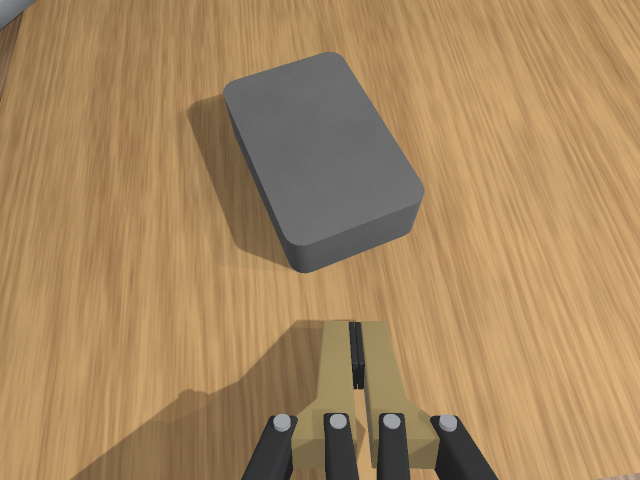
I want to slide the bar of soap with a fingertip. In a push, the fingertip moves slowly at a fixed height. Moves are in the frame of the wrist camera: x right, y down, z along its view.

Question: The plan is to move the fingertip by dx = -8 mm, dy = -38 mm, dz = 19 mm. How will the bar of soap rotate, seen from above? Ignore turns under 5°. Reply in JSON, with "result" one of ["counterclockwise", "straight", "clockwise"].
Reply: {"result": "straight"}

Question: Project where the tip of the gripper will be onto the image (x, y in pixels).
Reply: (332, 232)

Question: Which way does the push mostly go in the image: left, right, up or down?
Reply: up

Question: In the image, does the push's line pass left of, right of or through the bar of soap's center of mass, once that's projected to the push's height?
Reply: Through it
